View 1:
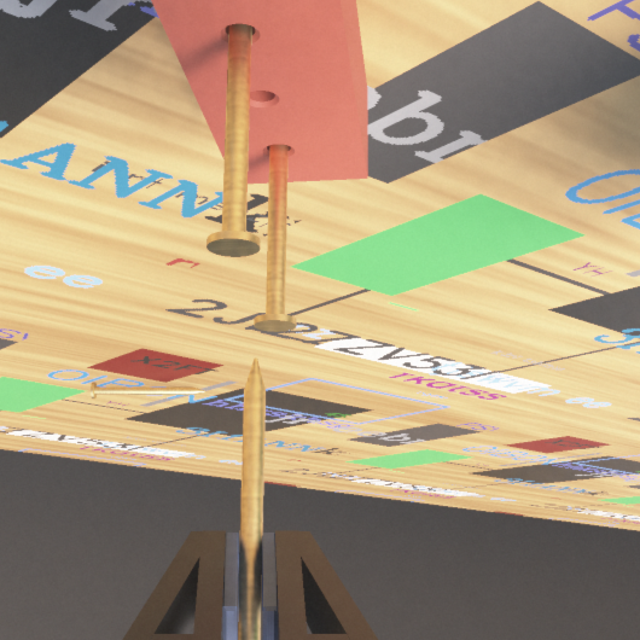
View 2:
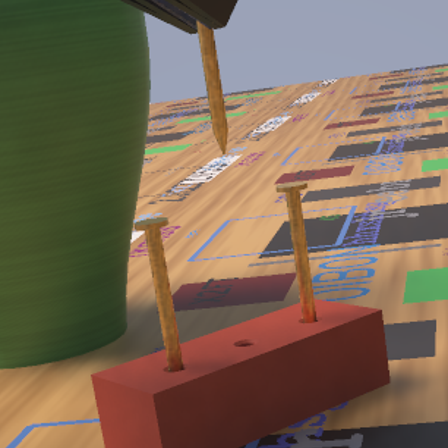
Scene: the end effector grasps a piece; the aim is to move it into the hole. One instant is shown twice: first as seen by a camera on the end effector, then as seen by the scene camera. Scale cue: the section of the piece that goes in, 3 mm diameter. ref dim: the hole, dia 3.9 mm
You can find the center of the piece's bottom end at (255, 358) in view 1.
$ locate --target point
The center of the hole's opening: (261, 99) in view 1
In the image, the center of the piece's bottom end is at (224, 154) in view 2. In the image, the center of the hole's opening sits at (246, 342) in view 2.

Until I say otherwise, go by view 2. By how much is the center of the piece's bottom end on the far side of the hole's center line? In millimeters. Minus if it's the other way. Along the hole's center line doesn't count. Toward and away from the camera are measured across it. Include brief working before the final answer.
View 2: tip at (224, 154), hole at (246, 342)
View 1: tip at (255, 358), hole at (261, 99)
Let g be the gap along the axis, d the offset away from view 2's camera, and s the offset to the right in view 2
s ≈ 1.4 mm
In view 2 it looks 37.0 mm out along the axis: 0.96 g + 0.27 d = 37.0
In view 1 it looks 0.1 mm across the axis (right is positive): 0.9 d - 0.43 s = 0.1
Solving: g = 38.3 mm, d = 0.8 mm
Answer: 0.8
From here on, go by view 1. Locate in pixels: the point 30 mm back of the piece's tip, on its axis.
(250, 582)
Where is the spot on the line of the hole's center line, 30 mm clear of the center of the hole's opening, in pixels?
(256, 297)
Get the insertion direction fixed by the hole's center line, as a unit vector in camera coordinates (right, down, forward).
[0.03, -0.97, 0.25]
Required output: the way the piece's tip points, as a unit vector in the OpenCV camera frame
[0.03, -0.97, 0.25]
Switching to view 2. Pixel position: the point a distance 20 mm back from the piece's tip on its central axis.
(208, 49)
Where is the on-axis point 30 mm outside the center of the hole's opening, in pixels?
(223, 197)
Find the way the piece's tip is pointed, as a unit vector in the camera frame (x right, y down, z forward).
[0.14, 0.95, 0.27]
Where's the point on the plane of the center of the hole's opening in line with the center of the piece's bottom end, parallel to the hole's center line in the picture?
(252, 340)
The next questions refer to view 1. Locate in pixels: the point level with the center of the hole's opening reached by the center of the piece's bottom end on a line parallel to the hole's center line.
(262, 104)
